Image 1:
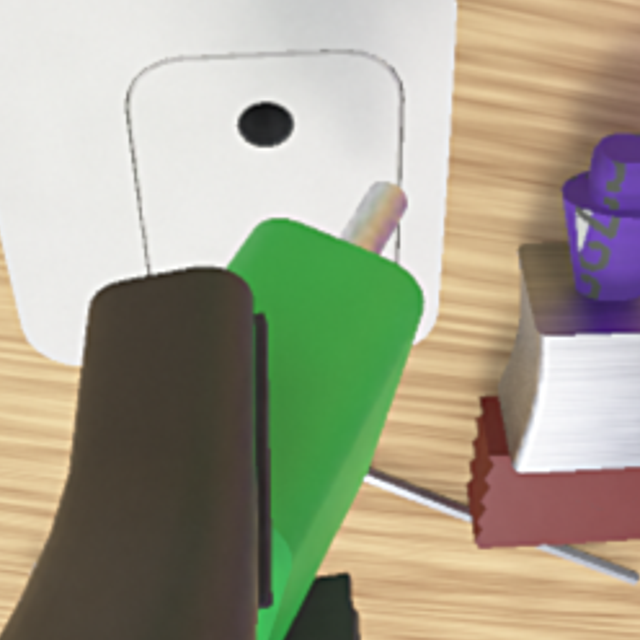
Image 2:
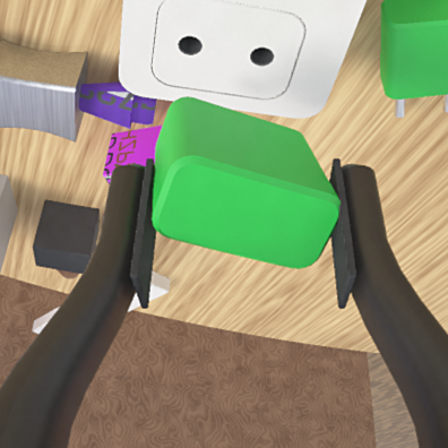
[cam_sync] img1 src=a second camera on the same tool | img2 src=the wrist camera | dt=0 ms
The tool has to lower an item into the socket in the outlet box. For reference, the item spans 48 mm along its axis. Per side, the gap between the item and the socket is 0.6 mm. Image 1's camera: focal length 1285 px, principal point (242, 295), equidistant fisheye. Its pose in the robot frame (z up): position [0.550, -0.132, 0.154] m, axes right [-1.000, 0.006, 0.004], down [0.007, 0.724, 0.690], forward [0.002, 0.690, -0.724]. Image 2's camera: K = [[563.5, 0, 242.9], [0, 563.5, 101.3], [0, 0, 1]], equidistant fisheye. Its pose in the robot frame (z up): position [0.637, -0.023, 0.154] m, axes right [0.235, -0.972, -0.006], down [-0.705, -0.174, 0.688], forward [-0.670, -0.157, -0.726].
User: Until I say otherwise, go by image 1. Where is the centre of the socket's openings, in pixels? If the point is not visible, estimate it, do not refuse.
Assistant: (269, 191)

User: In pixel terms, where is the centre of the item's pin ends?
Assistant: (369, 263)

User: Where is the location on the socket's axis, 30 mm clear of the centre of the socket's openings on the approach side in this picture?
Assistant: (274, 386)

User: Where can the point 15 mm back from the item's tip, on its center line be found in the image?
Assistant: (316, 355)

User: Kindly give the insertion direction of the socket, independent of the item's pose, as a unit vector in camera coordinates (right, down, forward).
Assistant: [0.00, -0.69, 0.72]

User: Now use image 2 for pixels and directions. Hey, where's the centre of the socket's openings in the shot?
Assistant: (226, 51)

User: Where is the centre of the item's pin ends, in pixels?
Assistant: (225, 121)

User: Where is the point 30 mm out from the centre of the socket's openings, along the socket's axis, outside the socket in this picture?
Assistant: (222, 135)

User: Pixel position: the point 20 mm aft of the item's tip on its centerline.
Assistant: (233, 154)

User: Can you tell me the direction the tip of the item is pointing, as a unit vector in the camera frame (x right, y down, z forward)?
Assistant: [-0.12, -0.34, 0.93]

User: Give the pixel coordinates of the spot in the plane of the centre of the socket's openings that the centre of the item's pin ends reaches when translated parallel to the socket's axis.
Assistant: (226, 81)

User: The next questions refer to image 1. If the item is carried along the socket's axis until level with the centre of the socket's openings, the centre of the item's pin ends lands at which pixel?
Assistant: (359, 174)

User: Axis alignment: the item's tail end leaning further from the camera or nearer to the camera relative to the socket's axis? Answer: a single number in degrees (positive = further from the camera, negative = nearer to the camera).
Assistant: -4

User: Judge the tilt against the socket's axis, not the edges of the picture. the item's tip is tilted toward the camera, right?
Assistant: no

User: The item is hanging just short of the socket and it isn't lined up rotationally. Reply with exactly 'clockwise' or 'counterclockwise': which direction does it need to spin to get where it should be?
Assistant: counterclockwise

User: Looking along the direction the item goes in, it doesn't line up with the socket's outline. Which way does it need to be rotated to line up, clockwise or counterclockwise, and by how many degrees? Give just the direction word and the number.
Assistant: counterclockwise 11

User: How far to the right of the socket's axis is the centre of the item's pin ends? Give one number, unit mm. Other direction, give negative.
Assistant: +10.5

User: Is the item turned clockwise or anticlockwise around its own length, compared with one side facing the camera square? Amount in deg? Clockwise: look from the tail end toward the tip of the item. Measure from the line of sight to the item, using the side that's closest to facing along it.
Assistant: 10° anticlockwise

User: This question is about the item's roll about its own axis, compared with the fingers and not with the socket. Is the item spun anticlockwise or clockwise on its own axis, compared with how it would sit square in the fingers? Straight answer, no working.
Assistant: clockwise

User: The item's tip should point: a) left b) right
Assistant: a

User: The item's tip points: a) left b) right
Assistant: b

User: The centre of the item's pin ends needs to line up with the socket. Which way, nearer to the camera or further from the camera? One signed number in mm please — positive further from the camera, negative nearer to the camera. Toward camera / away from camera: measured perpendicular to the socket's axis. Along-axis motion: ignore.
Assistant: +1.6

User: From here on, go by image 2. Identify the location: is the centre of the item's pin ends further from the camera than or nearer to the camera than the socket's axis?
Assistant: further

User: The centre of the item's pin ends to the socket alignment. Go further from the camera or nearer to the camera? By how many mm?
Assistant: 10.6 mm nearer
